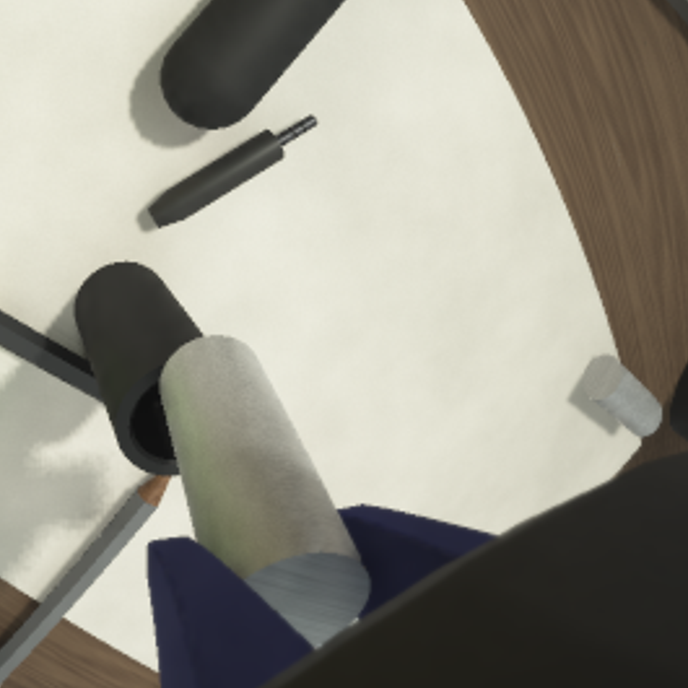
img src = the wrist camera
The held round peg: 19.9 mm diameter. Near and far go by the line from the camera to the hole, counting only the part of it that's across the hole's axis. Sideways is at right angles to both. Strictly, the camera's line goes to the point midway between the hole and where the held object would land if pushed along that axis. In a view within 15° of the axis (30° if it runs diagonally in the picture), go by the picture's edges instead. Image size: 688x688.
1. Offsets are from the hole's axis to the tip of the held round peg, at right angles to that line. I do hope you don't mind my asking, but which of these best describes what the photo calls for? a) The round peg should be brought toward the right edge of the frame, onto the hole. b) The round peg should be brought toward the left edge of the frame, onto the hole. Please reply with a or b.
b

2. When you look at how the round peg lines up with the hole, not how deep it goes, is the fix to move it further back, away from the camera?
Yes

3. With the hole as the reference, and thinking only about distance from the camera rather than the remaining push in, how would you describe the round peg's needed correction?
Further from the camera

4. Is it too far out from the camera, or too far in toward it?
Too far in toward the camera, 7.4 mm.

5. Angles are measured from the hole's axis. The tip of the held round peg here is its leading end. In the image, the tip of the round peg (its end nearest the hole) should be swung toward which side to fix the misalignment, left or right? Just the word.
left

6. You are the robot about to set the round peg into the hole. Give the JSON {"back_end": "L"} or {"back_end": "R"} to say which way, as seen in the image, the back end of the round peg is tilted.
{"back_end": "L"}

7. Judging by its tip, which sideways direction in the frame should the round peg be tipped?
Left
